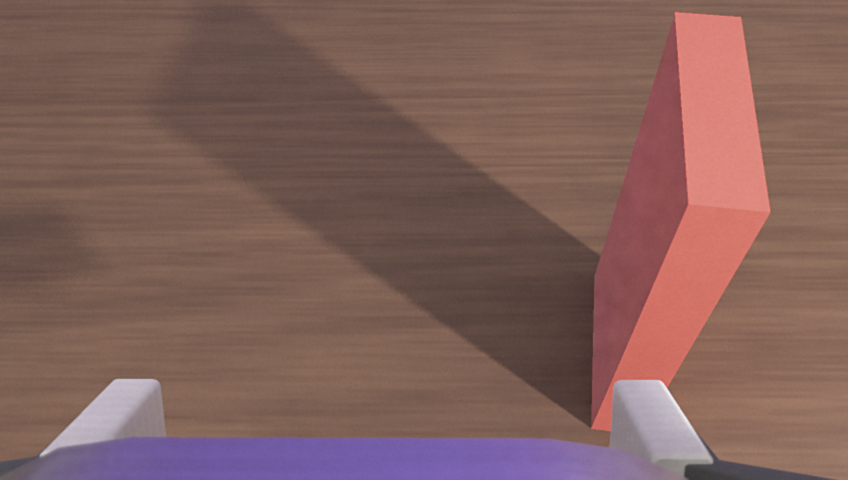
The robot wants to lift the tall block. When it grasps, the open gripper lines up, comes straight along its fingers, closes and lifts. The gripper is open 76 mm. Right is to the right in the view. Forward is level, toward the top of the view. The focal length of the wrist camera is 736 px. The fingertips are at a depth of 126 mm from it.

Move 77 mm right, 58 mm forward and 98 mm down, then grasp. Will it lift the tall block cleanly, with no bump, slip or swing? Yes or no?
Yes

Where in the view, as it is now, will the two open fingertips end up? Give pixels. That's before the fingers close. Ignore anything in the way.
(530, 362) and (767, 362)

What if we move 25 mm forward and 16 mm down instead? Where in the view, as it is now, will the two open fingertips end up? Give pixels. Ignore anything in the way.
(213, 338) and (578, 338)

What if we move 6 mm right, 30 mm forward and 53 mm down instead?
(277, 388) and (579, 389)

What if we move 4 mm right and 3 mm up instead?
(186, 415) and (640, 417)

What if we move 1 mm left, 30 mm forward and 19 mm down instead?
(218, 321) and (570, 321)

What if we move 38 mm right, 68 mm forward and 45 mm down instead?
(402, 245) and (681, 244)
